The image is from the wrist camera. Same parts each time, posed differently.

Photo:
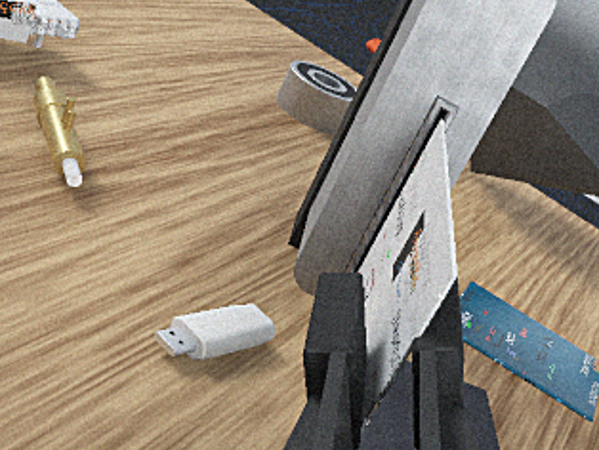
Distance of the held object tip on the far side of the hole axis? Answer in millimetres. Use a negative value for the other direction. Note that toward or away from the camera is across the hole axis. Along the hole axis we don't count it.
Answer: 0.3
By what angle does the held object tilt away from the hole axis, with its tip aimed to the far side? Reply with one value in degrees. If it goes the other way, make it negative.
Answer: 0
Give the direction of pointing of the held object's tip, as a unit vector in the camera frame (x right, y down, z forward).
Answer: [0.00, -0.51, 0.86]

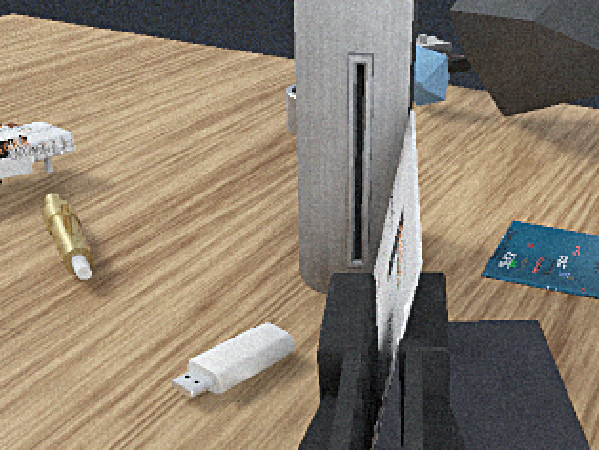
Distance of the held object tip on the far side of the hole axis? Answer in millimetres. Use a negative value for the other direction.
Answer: 8.2
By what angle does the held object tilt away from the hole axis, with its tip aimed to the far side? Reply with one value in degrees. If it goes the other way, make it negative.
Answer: 0
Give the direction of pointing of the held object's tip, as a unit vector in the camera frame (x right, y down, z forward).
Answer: [-0.02, -0.51, 0.86]

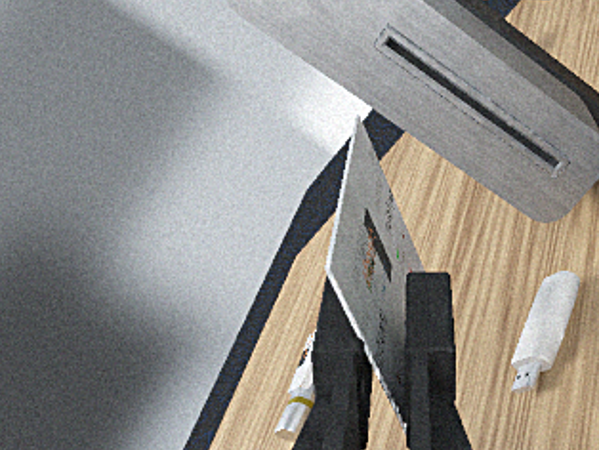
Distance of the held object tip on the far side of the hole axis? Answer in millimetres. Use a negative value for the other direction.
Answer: 25.3
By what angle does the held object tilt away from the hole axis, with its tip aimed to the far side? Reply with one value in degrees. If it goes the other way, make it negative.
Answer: 0
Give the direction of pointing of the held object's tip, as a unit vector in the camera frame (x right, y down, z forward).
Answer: [0.00, -0.51, 0.86]

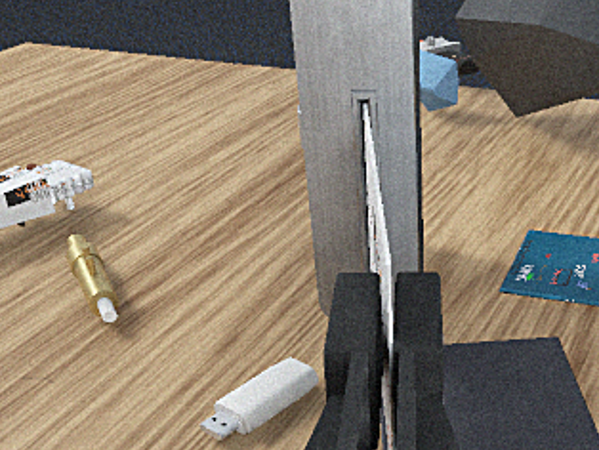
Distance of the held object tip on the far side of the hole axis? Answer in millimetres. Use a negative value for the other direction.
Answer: -0.3
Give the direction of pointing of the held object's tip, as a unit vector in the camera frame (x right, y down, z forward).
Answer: [-0.10, -0.53, 0.84]

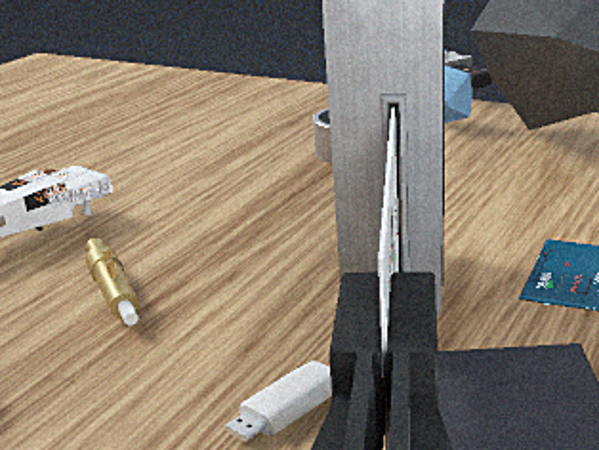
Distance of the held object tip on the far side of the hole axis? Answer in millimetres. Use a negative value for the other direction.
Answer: 0.0
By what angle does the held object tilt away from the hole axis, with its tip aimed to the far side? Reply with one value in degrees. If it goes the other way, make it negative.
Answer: 0
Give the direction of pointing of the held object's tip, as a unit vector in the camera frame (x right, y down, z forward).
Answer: [0.00, -0.51, 0.86]

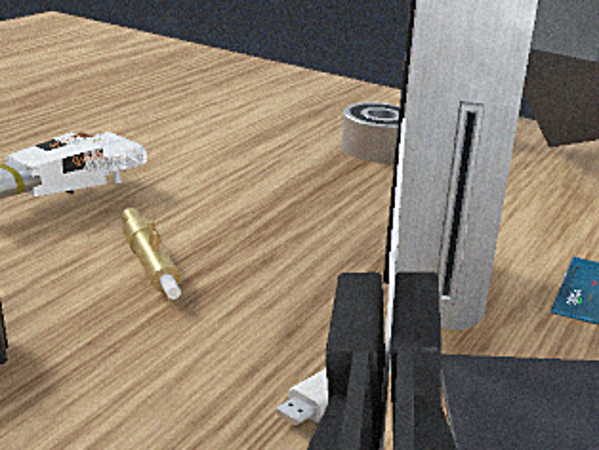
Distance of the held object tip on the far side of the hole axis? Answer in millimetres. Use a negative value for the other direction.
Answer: -1.2
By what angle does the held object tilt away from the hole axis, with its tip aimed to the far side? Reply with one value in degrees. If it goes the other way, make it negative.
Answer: 3
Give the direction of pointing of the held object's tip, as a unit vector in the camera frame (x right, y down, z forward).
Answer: [0.00, -0.47, 0.88]

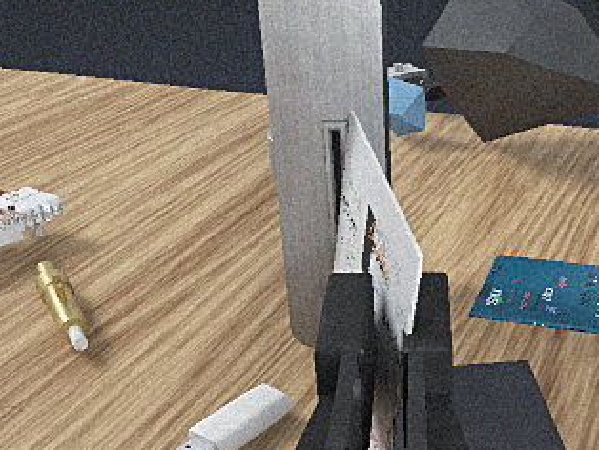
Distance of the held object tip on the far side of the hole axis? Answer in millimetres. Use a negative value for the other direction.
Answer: -6.4
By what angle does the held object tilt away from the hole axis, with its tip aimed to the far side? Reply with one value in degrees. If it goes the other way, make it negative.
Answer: 1
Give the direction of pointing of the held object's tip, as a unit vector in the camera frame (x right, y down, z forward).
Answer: [-0.21, -0.50, 0.84]

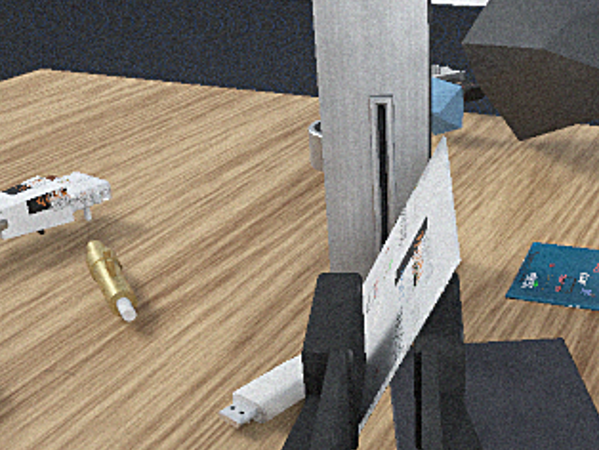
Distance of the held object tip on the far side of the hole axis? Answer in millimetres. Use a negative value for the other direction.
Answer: 1.6
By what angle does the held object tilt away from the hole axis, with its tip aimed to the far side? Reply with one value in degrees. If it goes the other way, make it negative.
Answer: 3
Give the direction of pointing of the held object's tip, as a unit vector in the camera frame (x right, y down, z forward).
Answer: [0.00, -0.44, 0.90]
